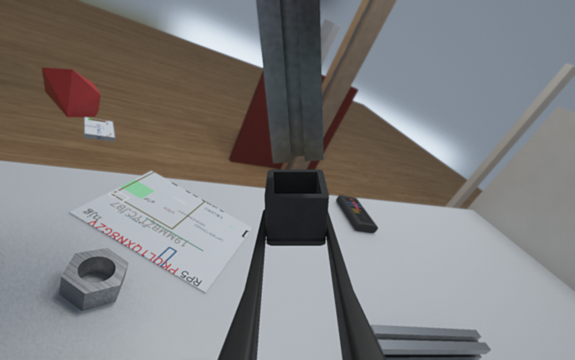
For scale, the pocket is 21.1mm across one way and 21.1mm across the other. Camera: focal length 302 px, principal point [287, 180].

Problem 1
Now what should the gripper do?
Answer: Tilt the grasped beam's back end 4° right, pivoting on its leading end. Shift the grasped beam 0.0005 m left and 0.0017 m away from the camera. Then push it straight in.
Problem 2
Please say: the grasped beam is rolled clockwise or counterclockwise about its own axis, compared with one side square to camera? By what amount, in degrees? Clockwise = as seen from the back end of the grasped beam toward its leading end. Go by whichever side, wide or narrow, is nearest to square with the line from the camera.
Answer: 0°
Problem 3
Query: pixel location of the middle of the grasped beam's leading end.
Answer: [297, 152]
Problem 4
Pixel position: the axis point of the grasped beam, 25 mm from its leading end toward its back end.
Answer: [293, 92]
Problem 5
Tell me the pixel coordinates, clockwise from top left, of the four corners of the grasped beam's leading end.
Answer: [275, 145], [319, 142], [323, 160], [273, 163]
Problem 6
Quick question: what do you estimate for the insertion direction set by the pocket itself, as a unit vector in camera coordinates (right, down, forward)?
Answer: [0.00, 0.89, 0.46]
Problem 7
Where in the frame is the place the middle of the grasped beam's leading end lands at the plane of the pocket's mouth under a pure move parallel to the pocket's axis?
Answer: [297, 183]
